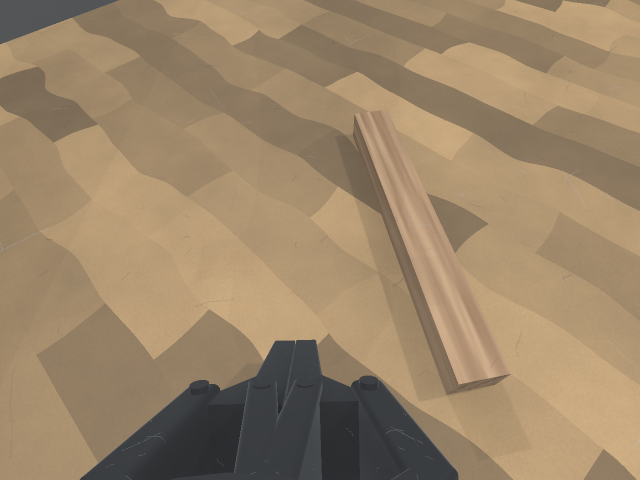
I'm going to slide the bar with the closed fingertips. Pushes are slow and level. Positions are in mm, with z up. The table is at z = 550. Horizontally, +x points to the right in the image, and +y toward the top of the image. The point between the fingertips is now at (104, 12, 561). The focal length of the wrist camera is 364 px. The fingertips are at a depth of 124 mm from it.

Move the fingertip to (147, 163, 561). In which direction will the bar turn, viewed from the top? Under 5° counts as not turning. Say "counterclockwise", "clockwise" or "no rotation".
clockwise

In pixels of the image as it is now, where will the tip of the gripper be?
(380, 101)

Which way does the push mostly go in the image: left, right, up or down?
up

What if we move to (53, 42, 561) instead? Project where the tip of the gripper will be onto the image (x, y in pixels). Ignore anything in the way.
(168, 291)

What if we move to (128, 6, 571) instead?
(370, 381)

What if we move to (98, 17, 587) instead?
(267, 328)
